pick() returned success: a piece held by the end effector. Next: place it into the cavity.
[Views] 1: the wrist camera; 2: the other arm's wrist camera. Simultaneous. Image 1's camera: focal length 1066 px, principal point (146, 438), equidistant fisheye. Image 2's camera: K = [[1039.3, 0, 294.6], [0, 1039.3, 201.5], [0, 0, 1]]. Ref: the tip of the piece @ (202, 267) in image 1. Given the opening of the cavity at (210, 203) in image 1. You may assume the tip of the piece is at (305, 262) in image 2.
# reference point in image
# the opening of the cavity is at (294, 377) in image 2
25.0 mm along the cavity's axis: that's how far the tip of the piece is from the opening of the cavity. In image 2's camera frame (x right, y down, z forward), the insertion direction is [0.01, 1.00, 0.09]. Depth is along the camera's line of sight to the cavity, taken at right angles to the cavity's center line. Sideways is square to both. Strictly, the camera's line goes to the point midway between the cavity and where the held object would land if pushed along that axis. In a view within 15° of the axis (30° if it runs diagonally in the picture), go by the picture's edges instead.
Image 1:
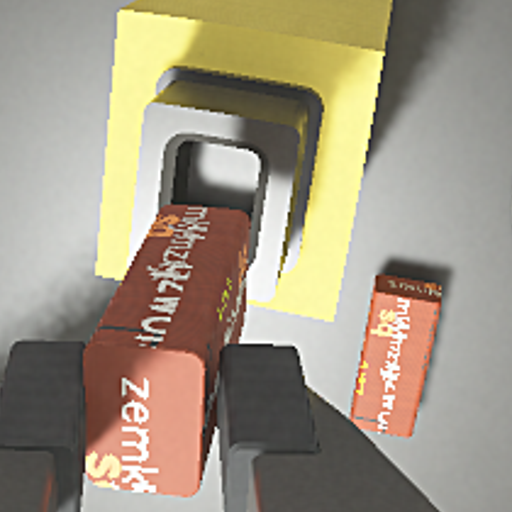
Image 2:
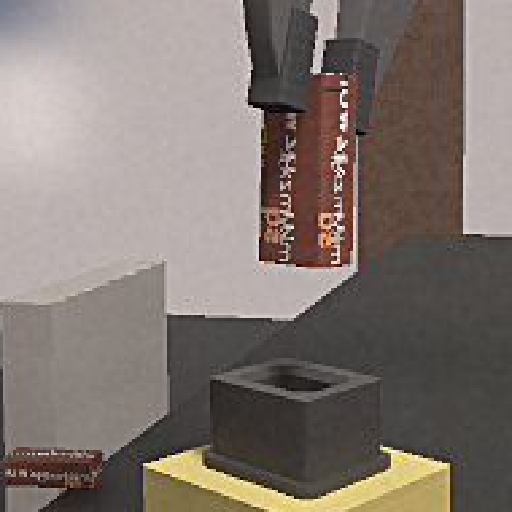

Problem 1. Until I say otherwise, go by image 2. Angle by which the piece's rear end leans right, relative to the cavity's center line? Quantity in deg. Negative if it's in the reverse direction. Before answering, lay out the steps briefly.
Tip at (305, 262)
30 mm back along its center line: (308, 125)
If it were straight, that would be at (303, 125)
The difference has a component of 5.4 px right
At about 4.61 px/mm, that's 5.4 / 4.61 = 1.2 mm
Its rear end leans asin(1.2 / 30) = 2° that way, so its tip points left
Answer: +2

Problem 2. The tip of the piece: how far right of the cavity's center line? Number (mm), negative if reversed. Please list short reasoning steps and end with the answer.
Tip at (305, 262), cavity at (294, 377)
Gap along the axis ≈ 25.0 mm
Pushed straight in, it lands at (306, 374)
Its miss has a component of 11.7 px right
Scale that way ≈ 4.55 px/mm
Offset = 11.7 / 4.55 = 2.6 mm
Answer: +2.6

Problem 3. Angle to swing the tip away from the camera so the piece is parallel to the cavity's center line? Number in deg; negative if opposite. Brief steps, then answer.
If it were straight, the piece would be seen about 82° from end-on
It's seen about 83° from end-on
Its rear end leans 83 - 82 = 1° away from the camera, so its tip points towards the camera
Answer: +1

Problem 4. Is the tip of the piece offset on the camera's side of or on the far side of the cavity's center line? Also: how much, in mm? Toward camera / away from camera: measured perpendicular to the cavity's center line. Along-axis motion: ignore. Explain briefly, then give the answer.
Image 2: tip at (305, 262), cavity at (294, 377)
Image 1: tip at (202, 267), cavity at (210, 203)
Let g be the gap along the axis, d the offset away from image 2's camera, and s the offset to the right in image 2
s ≈ 2.6 mm
In image 2 it looks 24.8 mm out along the axis: 0.97 g + 0.25 d = 24.8
In image 1 it looks 8.1 mm out along the axis: 0.37 g - 0.84 d + 0.4 s = 8.1
Solving: g = 24.9 mm, d = 2.6 mm
Answer: Far side, 2.6 mm

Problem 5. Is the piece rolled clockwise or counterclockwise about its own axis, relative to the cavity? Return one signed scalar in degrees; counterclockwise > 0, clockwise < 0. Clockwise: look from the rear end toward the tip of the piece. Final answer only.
+5
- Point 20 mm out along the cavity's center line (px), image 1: (184, 248)
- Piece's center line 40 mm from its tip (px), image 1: (144, 418)
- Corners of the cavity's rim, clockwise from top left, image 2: (242, 376), (285, 365), (347, 379), (305, 391)
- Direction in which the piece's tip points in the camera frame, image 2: [-0.03, 1.00, 0.07]
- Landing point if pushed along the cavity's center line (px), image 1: (232, 208)
